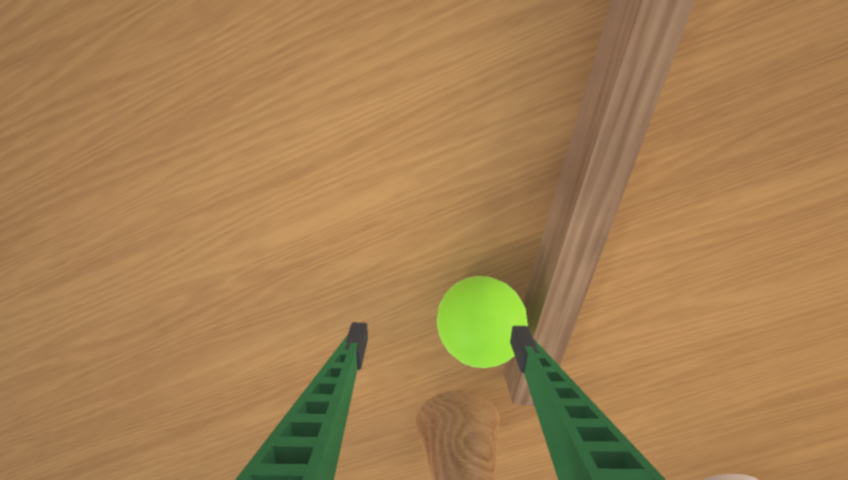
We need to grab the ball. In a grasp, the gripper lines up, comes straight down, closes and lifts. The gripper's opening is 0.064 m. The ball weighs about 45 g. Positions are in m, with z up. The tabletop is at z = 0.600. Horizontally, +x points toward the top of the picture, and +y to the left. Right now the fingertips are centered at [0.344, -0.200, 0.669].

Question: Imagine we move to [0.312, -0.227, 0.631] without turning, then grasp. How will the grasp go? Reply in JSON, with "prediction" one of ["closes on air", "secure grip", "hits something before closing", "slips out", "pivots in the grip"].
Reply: {"prediction": "secure grip"}

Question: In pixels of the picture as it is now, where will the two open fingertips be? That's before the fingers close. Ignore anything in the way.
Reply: [427, 336] and [536, 338]

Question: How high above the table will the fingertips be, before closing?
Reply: 0.031 m
